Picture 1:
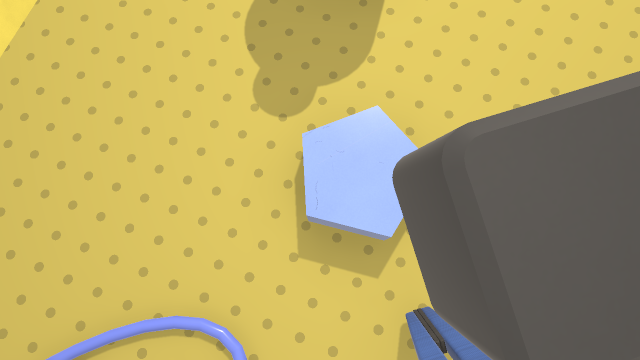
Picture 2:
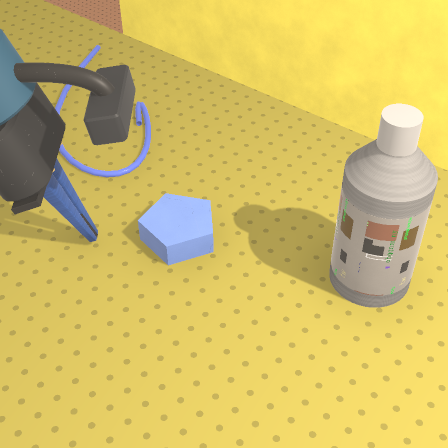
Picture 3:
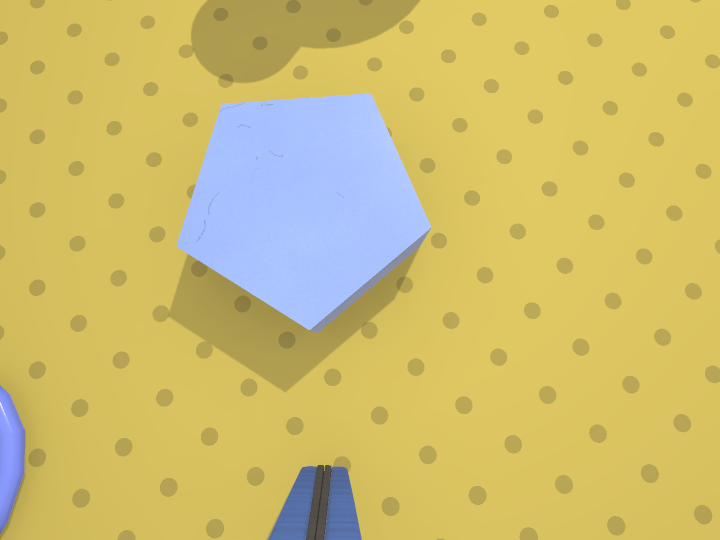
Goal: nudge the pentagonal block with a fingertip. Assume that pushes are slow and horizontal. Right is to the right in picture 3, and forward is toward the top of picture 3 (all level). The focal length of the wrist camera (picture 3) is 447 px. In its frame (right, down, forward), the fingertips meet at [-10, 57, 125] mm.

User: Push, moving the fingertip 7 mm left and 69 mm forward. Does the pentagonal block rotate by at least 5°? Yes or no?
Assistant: No
